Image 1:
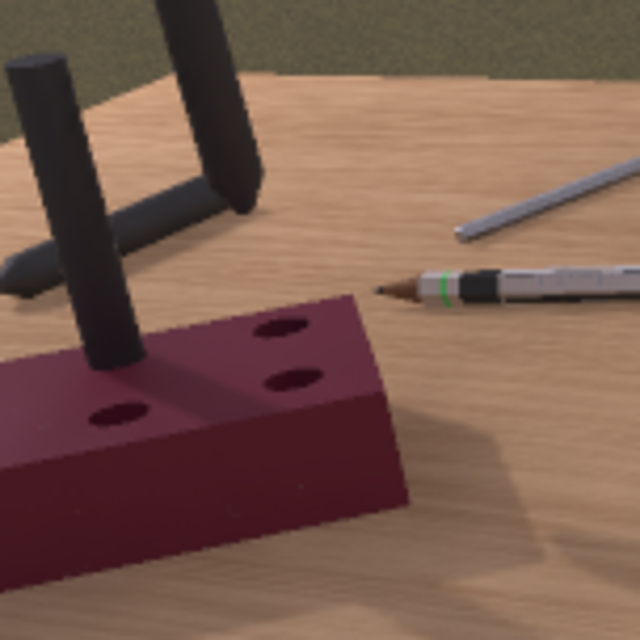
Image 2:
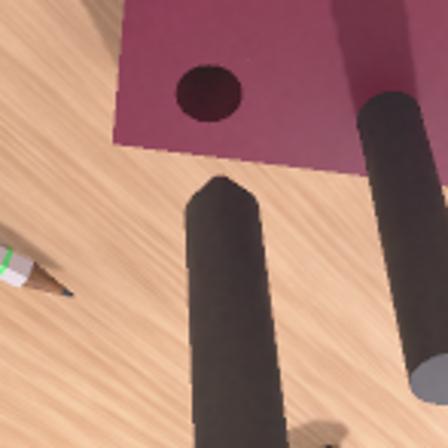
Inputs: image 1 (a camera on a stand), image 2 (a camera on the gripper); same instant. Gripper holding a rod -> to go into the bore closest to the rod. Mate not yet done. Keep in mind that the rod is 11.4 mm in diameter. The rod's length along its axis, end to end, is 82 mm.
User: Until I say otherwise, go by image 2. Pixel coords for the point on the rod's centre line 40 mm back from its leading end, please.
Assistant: (236, 386)
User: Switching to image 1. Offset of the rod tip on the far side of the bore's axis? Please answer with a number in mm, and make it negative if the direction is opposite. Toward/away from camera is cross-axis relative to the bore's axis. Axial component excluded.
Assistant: 0
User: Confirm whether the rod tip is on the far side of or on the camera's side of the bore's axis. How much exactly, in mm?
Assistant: 0 mm
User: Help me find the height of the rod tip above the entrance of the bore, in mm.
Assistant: 25 mm
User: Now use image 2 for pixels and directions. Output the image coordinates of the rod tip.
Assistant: (219, 184)
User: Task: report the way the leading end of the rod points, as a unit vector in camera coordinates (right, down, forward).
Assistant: [-0.07, -0.75, 0.66]
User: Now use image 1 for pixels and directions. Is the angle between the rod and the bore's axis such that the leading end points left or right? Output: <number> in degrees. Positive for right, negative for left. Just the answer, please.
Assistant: 2.3
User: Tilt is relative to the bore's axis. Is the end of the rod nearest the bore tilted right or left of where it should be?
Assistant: right
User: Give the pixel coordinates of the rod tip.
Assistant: (245, 211)
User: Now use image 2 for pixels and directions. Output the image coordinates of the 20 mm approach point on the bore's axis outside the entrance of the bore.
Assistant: (209, 165)
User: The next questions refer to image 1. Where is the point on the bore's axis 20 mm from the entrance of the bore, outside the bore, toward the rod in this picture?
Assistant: (258, 232)
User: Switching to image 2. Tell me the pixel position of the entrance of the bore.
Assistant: (209, 94)
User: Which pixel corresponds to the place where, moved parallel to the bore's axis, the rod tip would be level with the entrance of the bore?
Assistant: (218, 95)
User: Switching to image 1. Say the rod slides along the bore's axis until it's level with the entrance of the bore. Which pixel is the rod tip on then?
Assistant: (273, 329)
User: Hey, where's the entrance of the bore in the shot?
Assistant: (281, 327)
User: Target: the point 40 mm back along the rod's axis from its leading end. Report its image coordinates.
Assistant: (187, 9)
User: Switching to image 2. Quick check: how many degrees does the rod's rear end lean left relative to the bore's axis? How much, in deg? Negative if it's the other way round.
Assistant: -2.2
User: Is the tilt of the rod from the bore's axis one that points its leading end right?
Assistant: no
